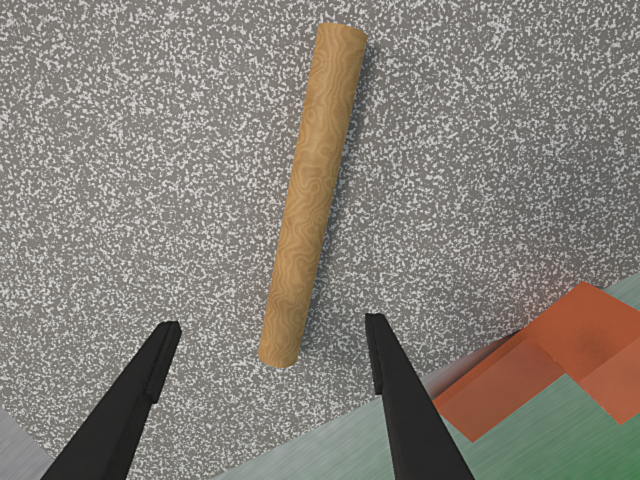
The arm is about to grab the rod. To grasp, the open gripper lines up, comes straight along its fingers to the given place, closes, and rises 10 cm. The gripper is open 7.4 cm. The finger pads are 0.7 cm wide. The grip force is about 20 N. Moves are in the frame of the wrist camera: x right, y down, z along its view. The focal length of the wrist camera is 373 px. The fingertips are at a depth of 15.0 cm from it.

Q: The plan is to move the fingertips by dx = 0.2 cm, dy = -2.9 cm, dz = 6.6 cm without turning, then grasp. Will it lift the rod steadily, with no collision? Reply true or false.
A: false

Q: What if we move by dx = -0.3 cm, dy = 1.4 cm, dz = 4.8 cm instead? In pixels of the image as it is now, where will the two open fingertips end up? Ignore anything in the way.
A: (208, 330) and (348, 325)

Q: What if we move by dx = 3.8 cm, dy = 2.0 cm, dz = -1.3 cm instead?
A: (272, 388) and (472, 381)

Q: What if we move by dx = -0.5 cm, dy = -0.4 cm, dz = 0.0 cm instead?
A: (168, 316) and (352, 309)

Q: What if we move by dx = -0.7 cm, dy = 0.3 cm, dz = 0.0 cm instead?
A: (164, 334) and (348, 327)
